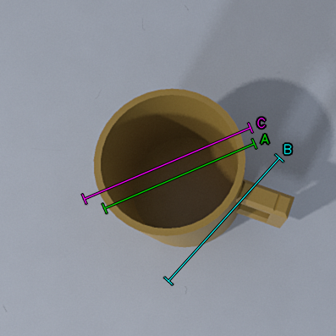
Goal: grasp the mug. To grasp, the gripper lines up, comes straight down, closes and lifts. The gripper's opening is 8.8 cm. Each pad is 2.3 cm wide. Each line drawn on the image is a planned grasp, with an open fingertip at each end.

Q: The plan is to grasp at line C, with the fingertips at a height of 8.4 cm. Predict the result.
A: The fingers miss it, and close on air.
